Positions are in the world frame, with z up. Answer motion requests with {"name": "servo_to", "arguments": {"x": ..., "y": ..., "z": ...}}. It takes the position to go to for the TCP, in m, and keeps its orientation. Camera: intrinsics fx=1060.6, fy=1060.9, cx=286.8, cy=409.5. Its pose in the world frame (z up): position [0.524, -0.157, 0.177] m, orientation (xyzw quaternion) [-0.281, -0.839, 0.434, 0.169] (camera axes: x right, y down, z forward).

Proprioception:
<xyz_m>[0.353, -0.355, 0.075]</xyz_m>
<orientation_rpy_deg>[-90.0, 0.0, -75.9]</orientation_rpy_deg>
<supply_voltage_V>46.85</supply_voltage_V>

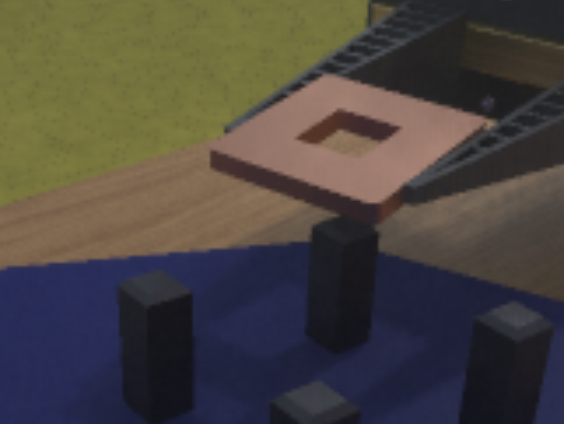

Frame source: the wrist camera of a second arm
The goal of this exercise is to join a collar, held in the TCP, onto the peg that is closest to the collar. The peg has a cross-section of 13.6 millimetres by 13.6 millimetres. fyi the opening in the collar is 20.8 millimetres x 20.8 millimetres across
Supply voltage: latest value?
46.85 V
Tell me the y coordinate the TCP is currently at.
-0.355
